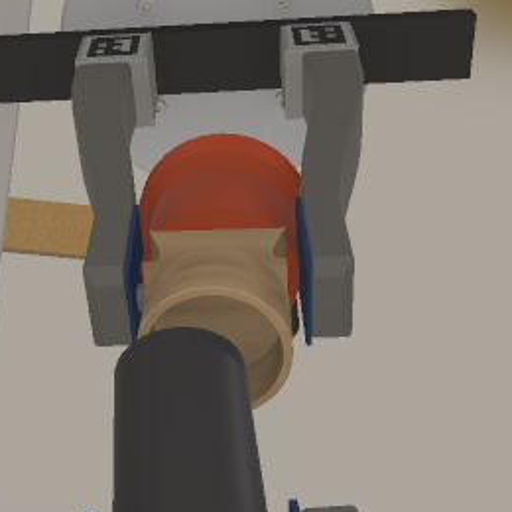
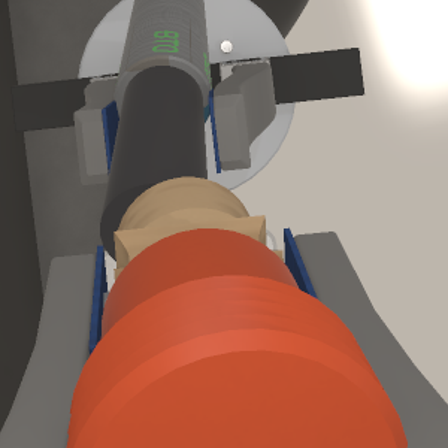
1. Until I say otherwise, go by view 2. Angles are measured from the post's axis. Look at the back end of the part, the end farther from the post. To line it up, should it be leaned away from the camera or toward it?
Away
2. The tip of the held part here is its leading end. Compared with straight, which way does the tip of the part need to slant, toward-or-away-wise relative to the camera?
Toward the camera
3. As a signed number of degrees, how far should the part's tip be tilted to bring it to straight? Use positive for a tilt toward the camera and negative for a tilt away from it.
+12°
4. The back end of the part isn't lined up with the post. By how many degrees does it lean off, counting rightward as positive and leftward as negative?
+6°
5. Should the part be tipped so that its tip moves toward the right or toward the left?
Its tip should move toward the right.
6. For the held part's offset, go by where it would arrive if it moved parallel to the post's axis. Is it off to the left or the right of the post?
right
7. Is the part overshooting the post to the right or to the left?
right
